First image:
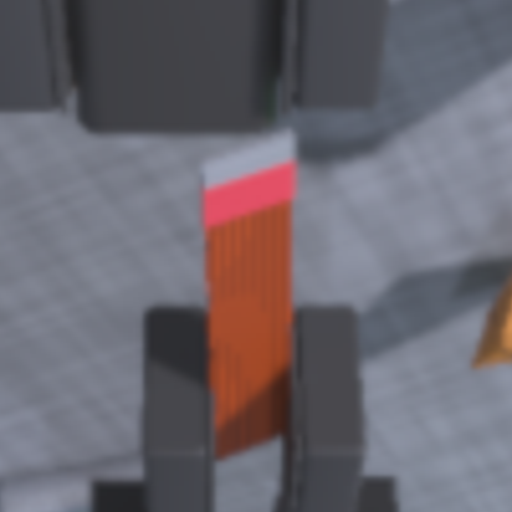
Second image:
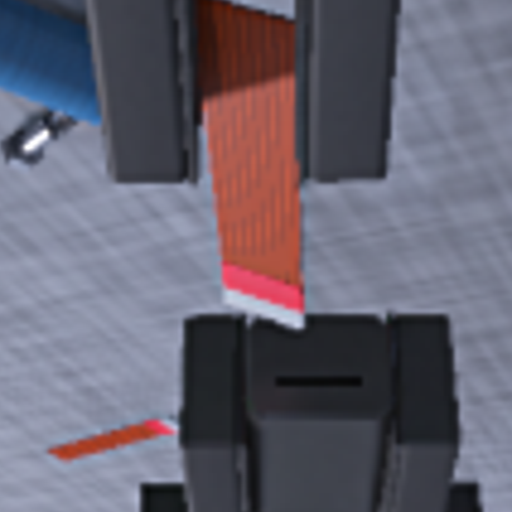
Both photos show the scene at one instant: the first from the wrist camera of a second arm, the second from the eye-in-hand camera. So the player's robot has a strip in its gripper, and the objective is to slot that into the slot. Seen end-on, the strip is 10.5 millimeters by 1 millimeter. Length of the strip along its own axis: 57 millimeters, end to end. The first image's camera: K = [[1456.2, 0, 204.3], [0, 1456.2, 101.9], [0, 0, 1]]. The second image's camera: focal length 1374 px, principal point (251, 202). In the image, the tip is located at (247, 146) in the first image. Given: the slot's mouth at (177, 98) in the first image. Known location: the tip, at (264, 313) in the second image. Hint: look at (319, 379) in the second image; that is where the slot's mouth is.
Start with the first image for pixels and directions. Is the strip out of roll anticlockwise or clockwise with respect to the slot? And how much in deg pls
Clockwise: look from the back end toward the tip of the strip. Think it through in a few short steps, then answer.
Across its tip, its midline runs from (201, 161) to (292, 131)
Matched to the slot, that would run from (197, 147) to (296, 144)
So it's rolled about 23° clockwise
=> 23 deg clockwise

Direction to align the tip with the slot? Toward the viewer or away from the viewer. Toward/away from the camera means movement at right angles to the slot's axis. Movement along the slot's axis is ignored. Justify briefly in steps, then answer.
The first image: tip at (247, 146), slot at (177, 98)
The second image: tip at (264, 313), slot at (319, 379)
Let g be the gap along the axis, d the offset away from the first image's camera, and s the offset to the right in the first image
s ≈ 7.1 mm
In the first image it looks 5.2 mm out along the axis: 0.7 g - 0.71 d + 0.02 s = 5.2
In the second image it looks 8.1 mm out along the axis: 0.48 g + 0.87 d - 0.06 s = 8.1
Solving: g = 11.0 mm, d = 3.7 mm
=> Toward

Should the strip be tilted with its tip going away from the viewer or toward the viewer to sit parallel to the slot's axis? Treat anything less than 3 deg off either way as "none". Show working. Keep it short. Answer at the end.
Tip at (247, 146)
50 mm back along its center line: (251, 416)
If it were straight, that would be at (241, 408)
The difference has a component of 8.3 px toward the viewer
At about 6.64 px/mm, that's 8.3 / 6.64 = 1.3 mm
Its back end leans asin(1.3 / 50) = 1° that way, so its tip points away from the viewer
=> none

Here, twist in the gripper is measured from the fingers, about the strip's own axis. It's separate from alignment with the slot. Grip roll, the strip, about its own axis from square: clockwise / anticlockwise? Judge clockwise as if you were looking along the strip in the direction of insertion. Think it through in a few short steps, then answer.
Across its tip, its midline runs from (201, 161) to (292, 131)
Square in the fingers, that would run from (197, 147) to (296, 144)
So it's rolled about 23° clockwise
=> Clockwise
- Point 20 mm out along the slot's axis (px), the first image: (181, 228)
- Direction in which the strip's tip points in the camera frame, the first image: [-0.03, -0.72, -0.69]
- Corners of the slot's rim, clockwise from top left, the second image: (277, 374), (361, 373), (362, 384), (277, 385)
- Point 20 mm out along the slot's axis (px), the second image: (322, 299)
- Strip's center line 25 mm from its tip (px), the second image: (256, 201)
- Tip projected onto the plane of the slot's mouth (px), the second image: (265, 355)
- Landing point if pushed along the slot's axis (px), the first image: (248, 72)
